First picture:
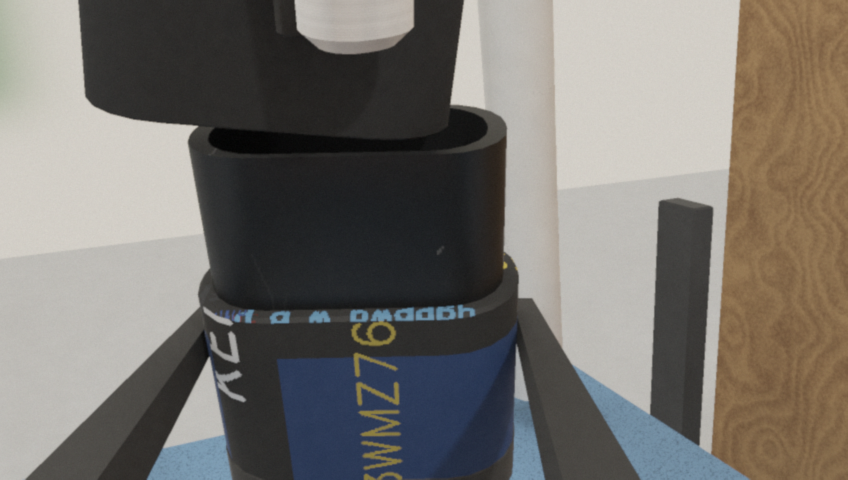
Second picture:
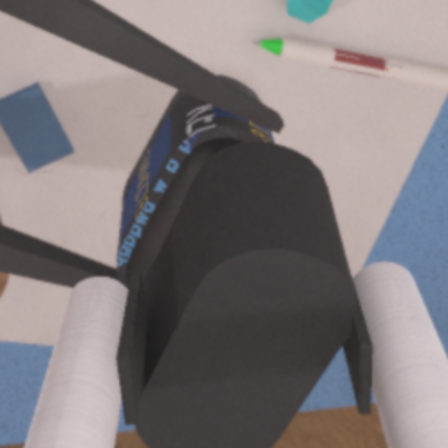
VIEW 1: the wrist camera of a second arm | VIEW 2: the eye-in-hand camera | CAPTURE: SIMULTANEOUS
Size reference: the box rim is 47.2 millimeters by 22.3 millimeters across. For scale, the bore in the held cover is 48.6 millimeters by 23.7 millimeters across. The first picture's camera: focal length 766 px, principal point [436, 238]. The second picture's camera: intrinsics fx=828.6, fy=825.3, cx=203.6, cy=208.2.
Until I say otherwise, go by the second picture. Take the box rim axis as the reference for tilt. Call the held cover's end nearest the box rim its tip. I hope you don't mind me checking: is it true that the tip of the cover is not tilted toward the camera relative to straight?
No
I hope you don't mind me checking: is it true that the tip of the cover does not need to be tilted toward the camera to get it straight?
Yes
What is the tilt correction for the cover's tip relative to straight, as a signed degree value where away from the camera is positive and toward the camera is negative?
+8.1°
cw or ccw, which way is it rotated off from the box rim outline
ccw
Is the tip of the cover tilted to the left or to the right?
The tip is tilted to the right.
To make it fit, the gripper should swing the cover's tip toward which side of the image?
Left
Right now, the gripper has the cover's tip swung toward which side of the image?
Right
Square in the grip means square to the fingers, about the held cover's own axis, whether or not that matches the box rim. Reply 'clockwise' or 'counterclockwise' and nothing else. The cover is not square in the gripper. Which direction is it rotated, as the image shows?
clockwise
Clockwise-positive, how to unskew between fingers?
-25.9°
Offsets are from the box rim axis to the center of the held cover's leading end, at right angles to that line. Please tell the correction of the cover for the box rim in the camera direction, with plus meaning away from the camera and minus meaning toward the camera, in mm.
+8.5 mm
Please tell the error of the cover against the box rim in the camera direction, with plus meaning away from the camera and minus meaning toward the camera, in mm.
-8.5 mm
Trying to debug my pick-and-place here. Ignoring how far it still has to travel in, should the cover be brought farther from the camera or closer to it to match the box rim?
Farther
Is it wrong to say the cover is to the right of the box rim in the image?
No
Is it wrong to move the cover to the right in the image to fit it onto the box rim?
Yes
